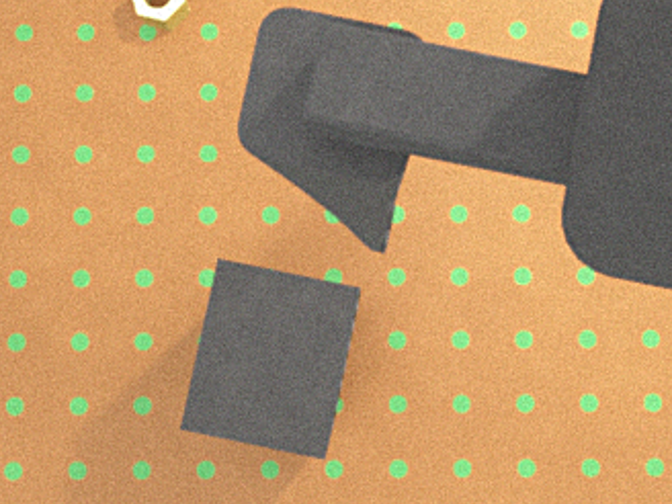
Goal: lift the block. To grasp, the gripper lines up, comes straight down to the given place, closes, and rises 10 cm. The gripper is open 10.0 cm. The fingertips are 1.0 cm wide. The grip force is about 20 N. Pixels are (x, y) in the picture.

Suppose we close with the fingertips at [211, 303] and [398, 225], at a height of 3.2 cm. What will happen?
It slips out as the fingers close.
